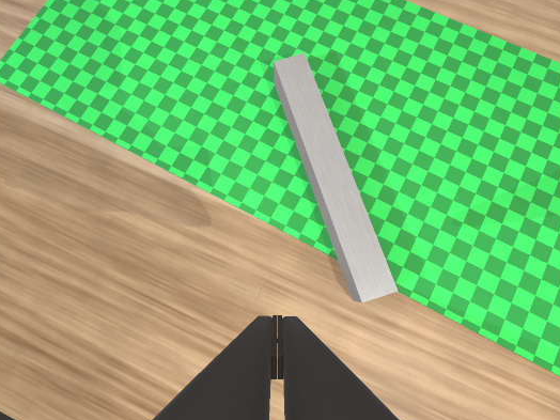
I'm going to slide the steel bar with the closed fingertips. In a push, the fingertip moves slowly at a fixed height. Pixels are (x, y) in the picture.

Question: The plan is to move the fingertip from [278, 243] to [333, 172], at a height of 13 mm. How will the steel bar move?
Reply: It slides, and turns counterclockwise by about 15° (seen from above).
